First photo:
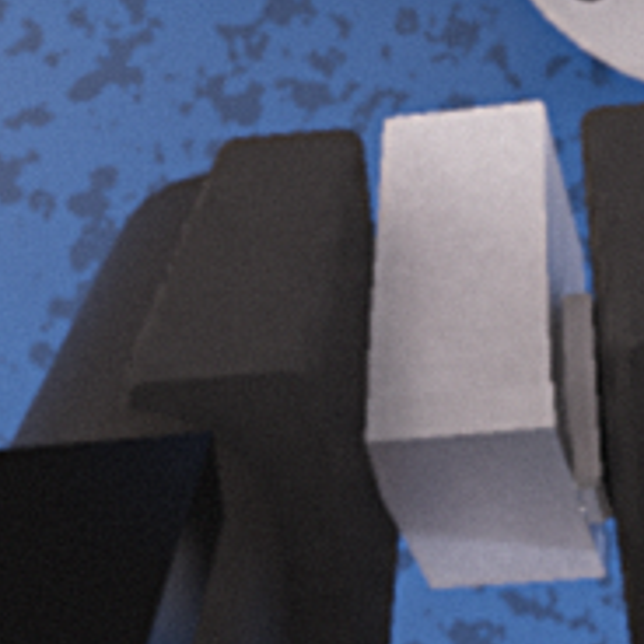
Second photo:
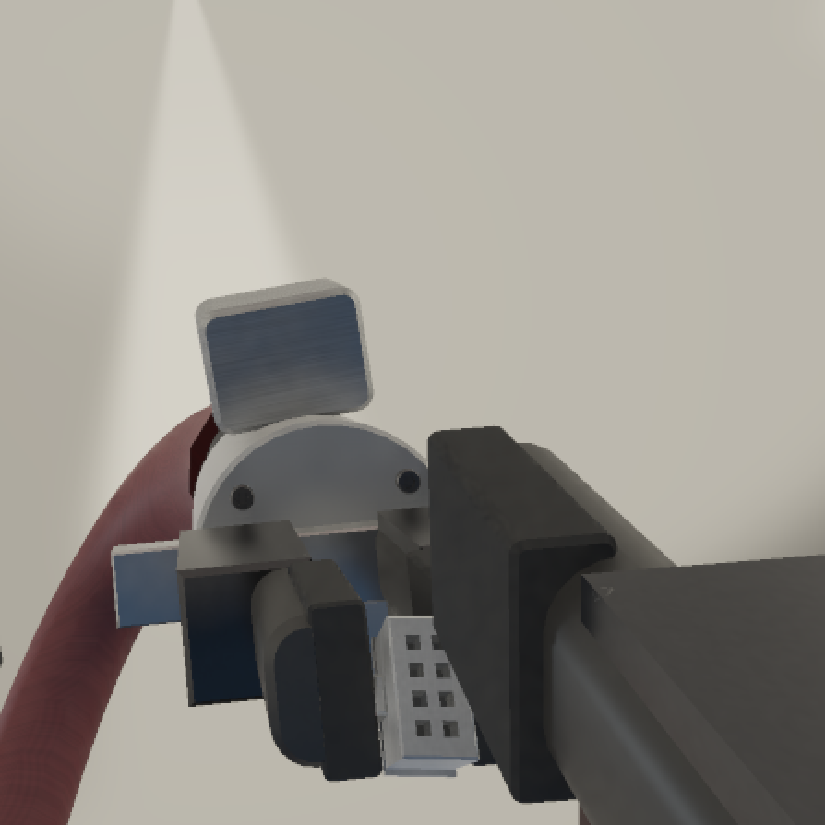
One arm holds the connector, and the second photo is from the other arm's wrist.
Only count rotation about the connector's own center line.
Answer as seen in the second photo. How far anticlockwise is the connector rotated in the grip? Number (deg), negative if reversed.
-6

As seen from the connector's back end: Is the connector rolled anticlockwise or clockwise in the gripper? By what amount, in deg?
Anticlockwise, 6°

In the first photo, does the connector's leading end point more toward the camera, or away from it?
Away

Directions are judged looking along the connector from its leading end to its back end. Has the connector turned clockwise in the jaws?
Yes

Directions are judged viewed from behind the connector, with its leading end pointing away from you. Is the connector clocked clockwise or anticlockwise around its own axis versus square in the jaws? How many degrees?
Anticlockwise, 6°
